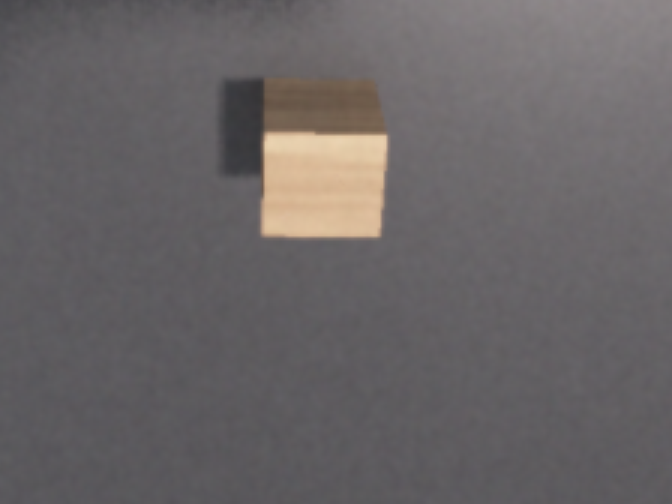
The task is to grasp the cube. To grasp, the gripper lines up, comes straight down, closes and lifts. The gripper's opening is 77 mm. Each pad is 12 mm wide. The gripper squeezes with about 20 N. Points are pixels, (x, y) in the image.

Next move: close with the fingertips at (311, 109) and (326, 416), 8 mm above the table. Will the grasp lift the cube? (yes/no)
no
